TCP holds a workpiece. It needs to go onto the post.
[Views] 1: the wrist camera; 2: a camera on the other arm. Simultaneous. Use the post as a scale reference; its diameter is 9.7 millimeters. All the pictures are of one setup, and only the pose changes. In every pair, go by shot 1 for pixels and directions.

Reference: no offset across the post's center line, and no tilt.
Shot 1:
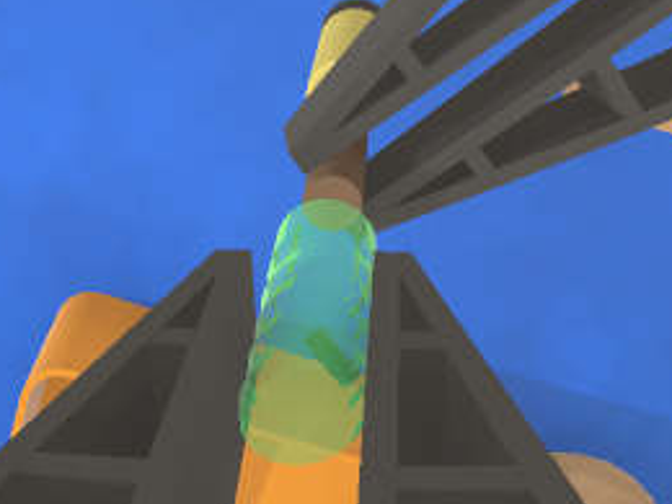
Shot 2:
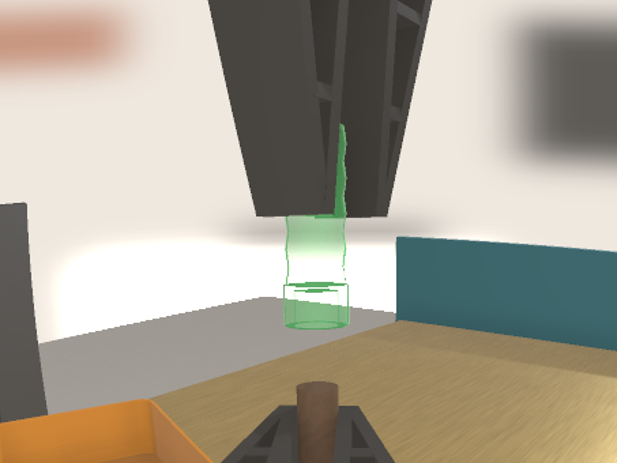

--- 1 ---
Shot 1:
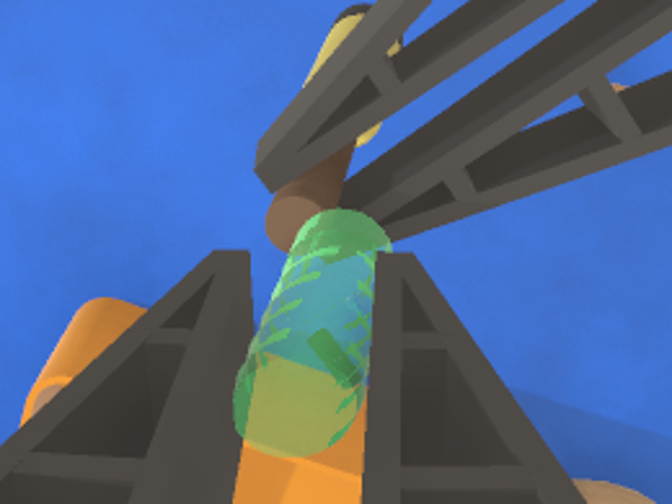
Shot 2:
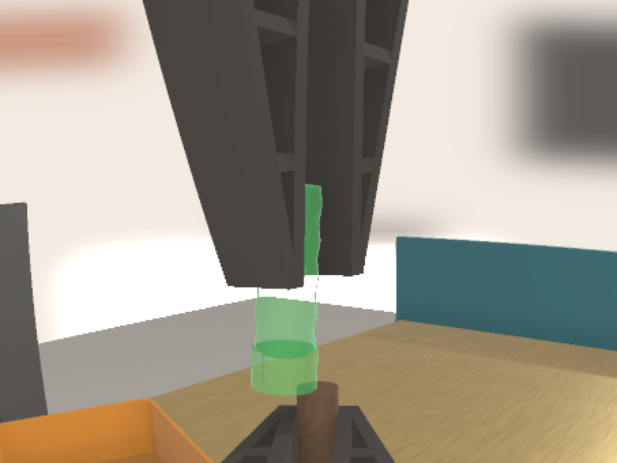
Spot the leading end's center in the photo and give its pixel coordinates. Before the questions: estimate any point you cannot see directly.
(343, 254)

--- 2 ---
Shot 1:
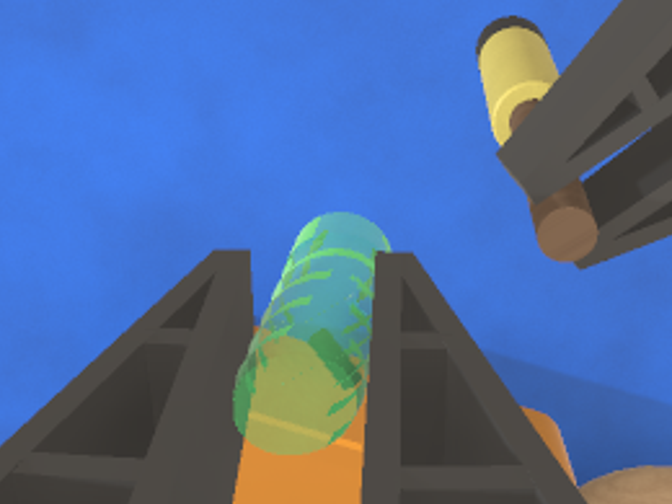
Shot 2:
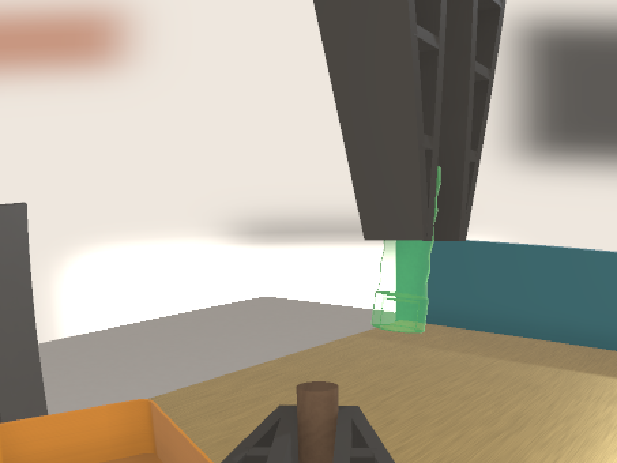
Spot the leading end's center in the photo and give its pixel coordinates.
(342, 257)
